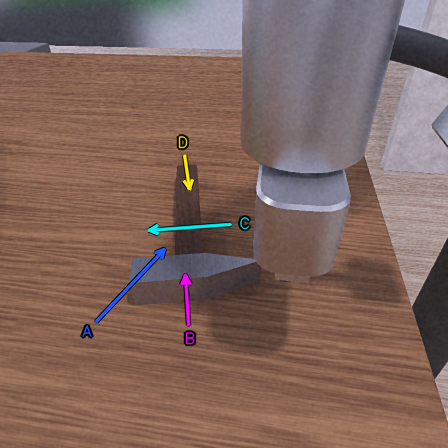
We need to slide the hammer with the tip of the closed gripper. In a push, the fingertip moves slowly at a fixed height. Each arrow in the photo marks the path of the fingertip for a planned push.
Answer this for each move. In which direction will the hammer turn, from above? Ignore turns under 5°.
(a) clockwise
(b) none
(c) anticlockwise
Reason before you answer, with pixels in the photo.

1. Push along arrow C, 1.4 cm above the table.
Center of mass: (185, 269)
Path: (230, 224) to (149, 230)
Looking along the push, its line passes 4.8 cm right of the center of mass.
Pushing on the right turns it counterclockwise.
Answer: c
